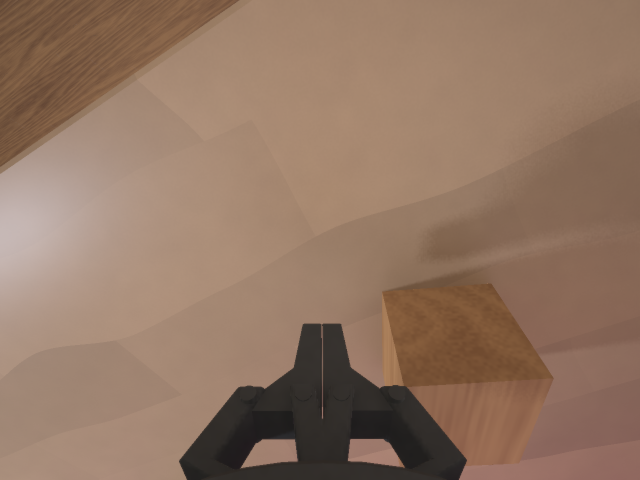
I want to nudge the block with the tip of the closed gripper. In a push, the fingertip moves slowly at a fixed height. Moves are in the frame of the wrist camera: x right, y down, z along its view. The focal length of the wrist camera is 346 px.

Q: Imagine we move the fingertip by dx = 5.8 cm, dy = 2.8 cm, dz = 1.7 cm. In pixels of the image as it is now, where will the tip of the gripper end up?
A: [465, 394]

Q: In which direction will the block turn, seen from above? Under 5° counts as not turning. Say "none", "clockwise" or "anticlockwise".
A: clockwise
